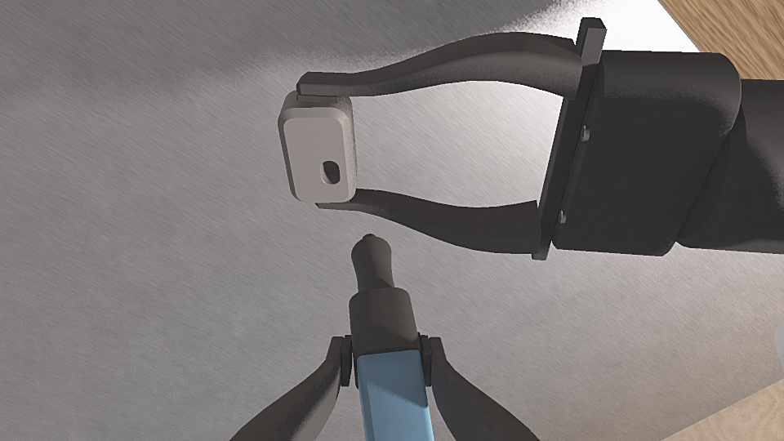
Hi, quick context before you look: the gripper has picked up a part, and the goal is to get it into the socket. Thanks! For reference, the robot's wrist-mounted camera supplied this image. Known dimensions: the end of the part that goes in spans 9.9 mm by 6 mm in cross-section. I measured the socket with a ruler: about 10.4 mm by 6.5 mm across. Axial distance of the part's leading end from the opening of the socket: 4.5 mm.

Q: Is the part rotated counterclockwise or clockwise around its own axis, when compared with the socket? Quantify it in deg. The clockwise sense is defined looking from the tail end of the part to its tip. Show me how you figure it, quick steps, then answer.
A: Across its tip, its midline runs from x=362, y=242 to x=376, y=241
Matched to the socket, that would run from x=362, y=243 to x=376, y=241
So it's rolled about 2° clockwise
Answer: Clockwise, 2 degrees

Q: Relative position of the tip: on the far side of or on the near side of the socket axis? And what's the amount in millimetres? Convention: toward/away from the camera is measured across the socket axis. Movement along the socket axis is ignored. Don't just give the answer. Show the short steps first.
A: Tip at x=369, y=242, socket at x=330, y=173
Gap along the axis ≈ 4.5 mm
Pushed straight in, it lands at x=369, y=234
Its miss has a component of 57.3 px to the far side
Scale that way ≈ 2.03 px/mm
Offset = 57.3 / 2.03 = 28.2 mm
Answer: Far side, 28.2 mm

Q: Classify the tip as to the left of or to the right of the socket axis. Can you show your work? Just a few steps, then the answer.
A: Tip at x=369, y=242, socket at x=330, y=173
Gap along the axis ≈ 4.5 mm
Pushed straight in, it lands at x=369, y=234
Its miss has a component of 45.1 px right
Scale that way ≈ 2.63 px/mm
Offset = 45.1 / 2.63 = 17.1 mm
Answer: Right

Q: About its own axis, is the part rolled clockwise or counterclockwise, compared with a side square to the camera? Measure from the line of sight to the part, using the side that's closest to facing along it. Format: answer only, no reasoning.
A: Clockwise

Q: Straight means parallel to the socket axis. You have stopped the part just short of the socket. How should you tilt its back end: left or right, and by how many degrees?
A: Left, 7°

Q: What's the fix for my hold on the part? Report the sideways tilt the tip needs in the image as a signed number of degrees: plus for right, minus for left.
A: 7°
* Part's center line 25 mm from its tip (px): x=376, y=290
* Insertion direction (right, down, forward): [0.00, -0.65, 0.76]
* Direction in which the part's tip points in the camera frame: [-0.13, -0.66, 0.74]
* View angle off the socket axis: 36 degrees
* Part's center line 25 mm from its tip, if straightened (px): x=367, y=290
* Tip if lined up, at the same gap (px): x=329, y=180
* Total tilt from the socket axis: 7 degrees
